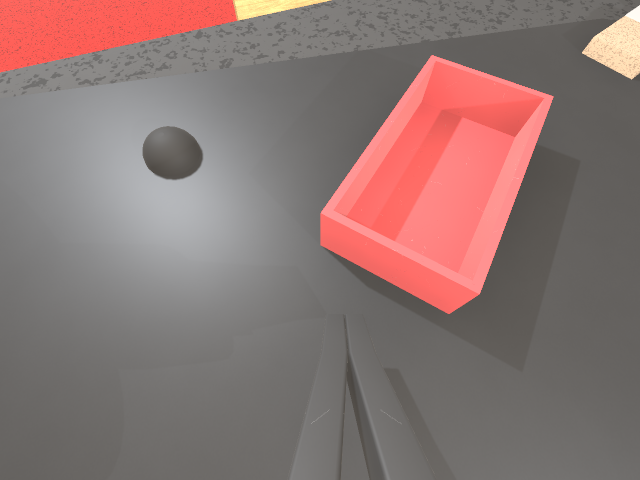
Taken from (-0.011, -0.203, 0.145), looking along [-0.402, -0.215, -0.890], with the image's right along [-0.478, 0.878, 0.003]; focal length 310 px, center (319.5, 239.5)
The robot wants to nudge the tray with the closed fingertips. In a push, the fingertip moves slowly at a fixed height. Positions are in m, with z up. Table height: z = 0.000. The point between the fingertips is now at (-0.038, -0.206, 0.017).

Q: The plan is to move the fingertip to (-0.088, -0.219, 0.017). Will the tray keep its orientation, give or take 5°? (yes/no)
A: no

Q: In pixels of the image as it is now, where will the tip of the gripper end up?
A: (366, 221)

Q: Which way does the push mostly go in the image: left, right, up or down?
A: up

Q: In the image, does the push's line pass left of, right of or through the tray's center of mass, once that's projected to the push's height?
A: Left of it

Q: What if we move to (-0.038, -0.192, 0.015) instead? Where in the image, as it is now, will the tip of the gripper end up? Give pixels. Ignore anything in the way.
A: (376, 347)

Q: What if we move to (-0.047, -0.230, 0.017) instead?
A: (305, 284)
